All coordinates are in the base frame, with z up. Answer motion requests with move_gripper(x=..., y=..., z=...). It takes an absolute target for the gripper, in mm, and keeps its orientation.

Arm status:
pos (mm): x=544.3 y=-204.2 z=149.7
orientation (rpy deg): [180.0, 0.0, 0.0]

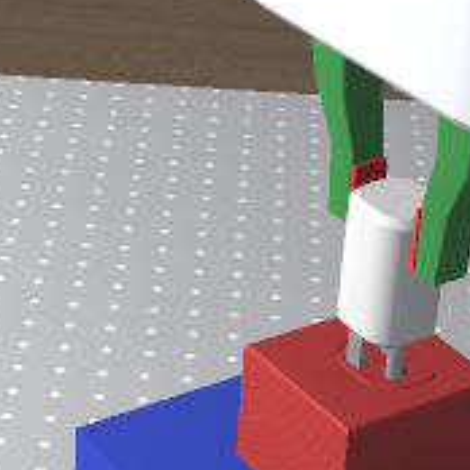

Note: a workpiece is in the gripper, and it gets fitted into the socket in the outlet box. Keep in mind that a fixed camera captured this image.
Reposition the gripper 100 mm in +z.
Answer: move_gripper(x=544.3, y=-204.2, z=249.7)

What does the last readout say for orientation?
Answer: [180.0, 0.0, 0.0]
